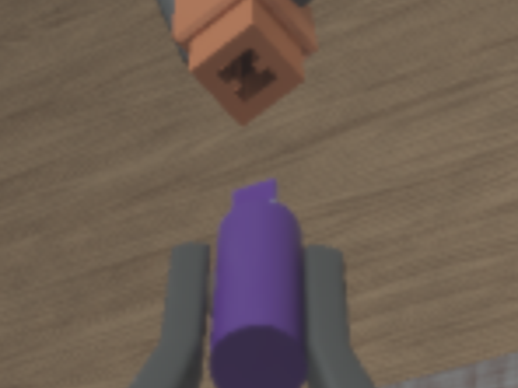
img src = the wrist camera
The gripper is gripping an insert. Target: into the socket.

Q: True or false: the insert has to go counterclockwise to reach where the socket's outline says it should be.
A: True.
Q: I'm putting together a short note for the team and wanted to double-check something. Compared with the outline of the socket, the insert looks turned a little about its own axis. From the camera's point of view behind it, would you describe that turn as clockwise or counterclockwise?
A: Clockwise
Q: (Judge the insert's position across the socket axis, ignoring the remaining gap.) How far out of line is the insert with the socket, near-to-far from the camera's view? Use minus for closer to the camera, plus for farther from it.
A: +1.3 mm
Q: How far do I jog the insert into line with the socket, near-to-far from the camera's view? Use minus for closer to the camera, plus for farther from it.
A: -1.3 mm
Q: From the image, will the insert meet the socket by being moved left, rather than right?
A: Yes
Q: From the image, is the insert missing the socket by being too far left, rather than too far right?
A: No
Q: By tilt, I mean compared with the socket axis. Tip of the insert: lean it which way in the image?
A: Left
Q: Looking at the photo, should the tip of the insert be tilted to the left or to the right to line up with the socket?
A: To the left.
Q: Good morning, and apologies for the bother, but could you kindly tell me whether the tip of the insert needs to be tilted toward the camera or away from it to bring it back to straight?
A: Toward
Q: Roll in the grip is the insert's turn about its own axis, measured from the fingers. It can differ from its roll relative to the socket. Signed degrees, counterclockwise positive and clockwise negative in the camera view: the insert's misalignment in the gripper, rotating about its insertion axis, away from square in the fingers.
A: 20.8°
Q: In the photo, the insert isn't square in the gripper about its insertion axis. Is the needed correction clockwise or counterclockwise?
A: Clockwise
